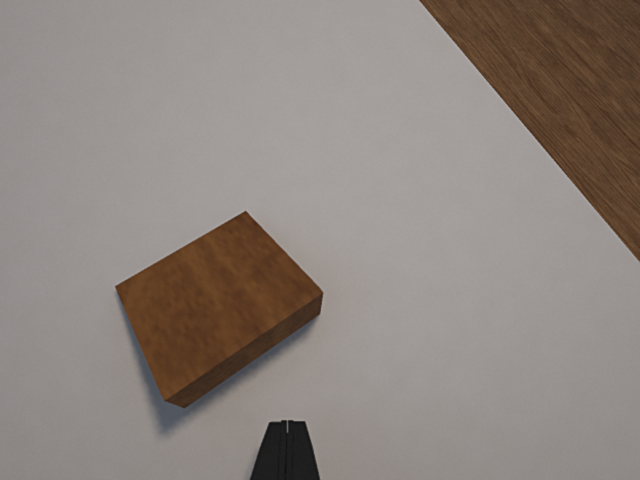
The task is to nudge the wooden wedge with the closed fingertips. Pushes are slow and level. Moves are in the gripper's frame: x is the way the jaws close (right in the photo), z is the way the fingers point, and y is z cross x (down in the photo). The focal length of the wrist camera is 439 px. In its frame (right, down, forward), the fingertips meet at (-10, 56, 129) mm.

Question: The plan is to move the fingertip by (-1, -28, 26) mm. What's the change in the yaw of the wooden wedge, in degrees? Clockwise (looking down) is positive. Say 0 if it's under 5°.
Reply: -18

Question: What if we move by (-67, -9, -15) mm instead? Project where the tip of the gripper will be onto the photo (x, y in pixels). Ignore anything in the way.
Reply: (17, 446)

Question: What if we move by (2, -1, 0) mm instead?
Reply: (293, 426)

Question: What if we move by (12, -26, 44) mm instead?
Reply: (322, 288)
